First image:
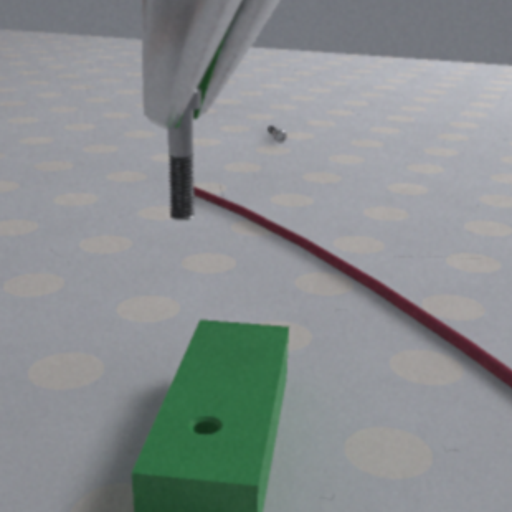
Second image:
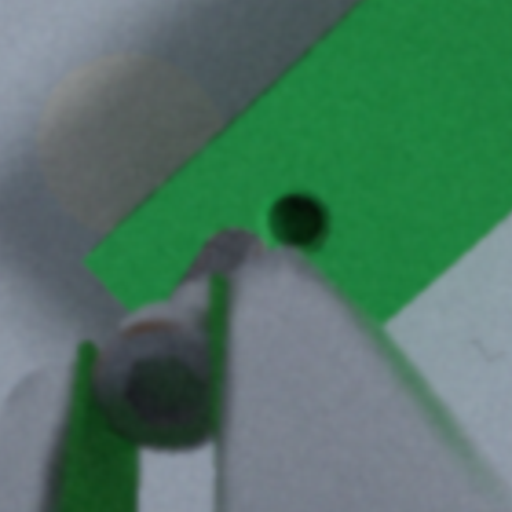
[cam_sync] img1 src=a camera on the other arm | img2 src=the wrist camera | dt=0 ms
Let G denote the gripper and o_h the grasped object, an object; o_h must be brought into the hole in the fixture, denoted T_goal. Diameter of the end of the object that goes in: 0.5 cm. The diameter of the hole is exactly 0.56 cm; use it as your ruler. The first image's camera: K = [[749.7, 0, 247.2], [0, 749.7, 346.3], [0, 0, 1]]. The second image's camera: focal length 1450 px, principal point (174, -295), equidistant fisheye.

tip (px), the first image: (182, 217)
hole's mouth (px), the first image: (205, 425)
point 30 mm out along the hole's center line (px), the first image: (205, 298)
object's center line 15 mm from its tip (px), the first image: (180, 140)
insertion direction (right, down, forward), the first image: [-0.02, 0.89, 0.46]
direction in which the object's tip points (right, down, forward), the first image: [-0.02, 0.89, 0.46]
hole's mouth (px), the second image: (294, 223)
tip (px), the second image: (236, 260)
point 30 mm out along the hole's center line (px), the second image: (251, 319)
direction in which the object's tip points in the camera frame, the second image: [0.19, 0.09, 0.98]
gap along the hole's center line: 44 mm
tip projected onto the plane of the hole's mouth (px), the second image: (304, 134)
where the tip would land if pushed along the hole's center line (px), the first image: (185, 405)
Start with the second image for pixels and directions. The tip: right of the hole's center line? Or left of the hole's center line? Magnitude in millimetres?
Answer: right, 1 mm
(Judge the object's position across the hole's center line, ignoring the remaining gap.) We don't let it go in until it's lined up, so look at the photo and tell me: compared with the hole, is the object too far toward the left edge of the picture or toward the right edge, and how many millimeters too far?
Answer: Toward the right edge, 1 mm
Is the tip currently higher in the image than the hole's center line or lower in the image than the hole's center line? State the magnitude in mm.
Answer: higher, 9 mm
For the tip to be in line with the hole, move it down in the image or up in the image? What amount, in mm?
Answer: down, 9 mm
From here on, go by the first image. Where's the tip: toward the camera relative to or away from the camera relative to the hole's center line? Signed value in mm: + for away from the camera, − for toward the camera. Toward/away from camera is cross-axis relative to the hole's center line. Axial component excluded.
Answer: 8
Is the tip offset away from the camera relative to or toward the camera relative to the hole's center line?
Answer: away
